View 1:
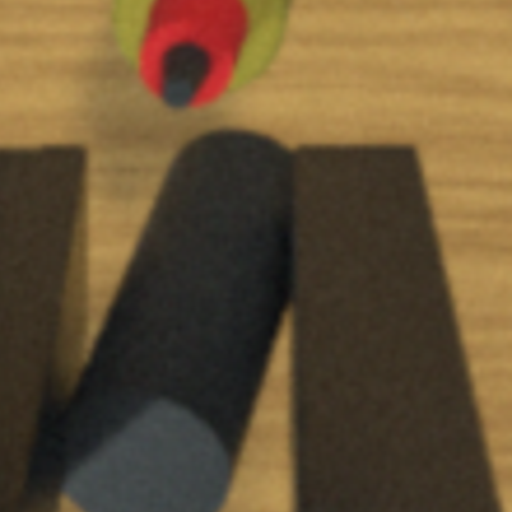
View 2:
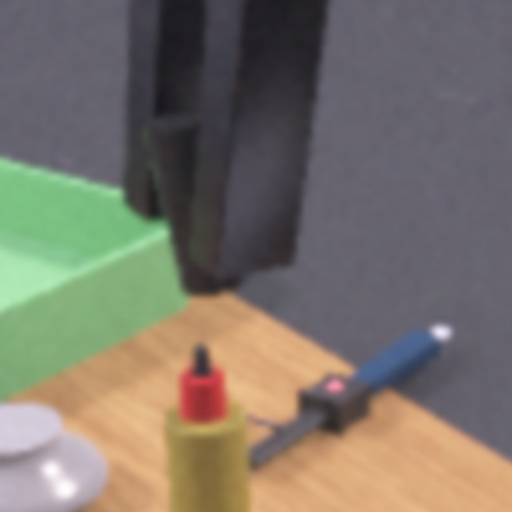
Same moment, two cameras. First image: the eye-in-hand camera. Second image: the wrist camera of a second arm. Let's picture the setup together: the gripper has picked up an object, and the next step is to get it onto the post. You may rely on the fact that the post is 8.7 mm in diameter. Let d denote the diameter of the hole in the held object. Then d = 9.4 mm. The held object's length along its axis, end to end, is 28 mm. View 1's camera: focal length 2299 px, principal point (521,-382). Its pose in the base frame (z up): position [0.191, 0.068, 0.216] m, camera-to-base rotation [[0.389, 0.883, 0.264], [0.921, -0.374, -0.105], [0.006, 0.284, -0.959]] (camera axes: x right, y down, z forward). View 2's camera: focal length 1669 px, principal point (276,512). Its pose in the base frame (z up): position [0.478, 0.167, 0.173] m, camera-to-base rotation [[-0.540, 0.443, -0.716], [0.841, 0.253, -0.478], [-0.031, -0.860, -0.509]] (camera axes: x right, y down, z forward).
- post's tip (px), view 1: (177,95)
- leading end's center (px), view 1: (242,191)
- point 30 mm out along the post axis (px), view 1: (117,308)
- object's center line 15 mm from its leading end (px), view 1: (193,325)
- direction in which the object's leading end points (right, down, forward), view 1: [0.12, -0.38, 0.92]
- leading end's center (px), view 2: (215,284)
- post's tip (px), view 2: (200,347)
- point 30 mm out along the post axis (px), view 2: (190,182)
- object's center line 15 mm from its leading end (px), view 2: (196,199)
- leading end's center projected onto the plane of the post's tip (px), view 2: (219,360)
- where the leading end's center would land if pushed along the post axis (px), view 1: (262,100)
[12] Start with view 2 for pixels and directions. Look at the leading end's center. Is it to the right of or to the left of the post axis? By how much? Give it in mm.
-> right, 3.1 mm
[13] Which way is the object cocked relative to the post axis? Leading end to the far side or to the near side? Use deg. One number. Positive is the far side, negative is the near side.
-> -3
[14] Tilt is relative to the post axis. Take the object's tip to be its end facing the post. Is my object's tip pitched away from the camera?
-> No.
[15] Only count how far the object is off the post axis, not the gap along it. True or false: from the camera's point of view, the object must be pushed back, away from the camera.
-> True
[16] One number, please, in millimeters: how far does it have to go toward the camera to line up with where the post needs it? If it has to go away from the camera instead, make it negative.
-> -6.0 mm
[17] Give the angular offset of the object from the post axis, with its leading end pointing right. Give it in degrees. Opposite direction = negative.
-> 9
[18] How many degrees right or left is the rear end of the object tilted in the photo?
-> 9° left.
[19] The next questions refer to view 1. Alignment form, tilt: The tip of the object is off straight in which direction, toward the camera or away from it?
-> The tip is off straight by 8° toward the camera.
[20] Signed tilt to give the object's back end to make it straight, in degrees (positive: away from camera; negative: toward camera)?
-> -8°
